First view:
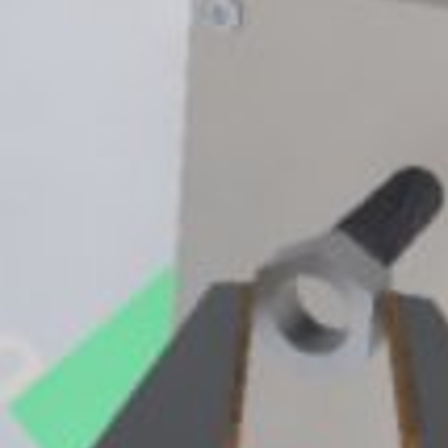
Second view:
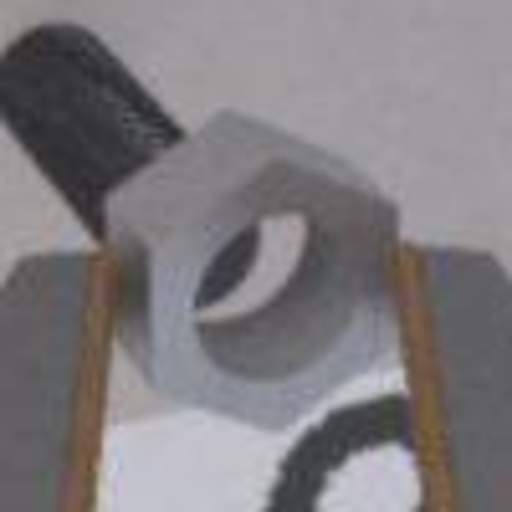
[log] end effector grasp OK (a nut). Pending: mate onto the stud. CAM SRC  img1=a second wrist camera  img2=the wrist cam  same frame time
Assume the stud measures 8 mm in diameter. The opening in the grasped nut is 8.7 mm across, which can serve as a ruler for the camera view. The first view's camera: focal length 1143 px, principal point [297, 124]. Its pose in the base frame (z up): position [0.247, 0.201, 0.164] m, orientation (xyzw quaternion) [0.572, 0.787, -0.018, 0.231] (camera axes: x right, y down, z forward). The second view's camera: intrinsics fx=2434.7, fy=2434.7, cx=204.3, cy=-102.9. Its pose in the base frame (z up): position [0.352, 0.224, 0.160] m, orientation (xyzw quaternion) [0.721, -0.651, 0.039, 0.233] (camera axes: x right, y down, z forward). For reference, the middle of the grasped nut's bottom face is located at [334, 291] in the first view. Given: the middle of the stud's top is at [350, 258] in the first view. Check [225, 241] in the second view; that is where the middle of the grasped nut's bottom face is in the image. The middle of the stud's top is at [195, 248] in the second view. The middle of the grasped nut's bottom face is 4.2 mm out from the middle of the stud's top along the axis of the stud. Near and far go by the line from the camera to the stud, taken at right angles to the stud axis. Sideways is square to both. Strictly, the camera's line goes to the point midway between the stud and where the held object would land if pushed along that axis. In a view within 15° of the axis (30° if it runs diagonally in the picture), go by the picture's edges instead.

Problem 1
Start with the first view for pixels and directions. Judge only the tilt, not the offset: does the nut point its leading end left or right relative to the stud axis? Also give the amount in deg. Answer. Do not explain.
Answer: 0 deg

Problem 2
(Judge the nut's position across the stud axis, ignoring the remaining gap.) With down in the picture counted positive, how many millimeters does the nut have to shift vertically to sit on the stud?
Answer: -2.3 mm

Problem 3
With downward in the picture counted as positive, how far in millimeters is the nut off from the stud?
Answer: +2.3 mm
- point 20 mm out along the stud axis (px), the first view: [277, 330]
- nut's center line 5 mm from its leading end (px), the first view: [317, 309]
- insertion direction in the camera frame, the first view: [0.38, -0.24, 0.89]
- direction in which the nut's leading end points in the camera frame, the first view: [0.38, -0.24, 0.89]
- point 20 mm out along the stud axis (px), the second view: [353, 432]
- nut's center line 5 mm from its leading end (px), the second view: [263, 283]
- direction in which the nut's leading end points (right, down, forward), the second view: [-0.36, -0.29, 0.89]
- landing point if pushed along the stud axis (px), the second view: [195, 207]
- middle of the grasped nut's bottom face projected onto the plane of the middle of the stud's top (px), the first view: [347, 277]

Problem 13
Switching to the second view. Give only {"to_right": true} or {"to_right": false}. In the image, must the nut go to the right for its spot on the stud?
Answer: {"to_right": false}

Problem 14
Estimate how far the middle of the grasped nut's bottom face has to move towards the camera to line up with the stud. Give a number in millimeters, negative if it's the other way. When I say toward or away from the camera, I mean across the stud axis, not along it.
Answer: -1.8
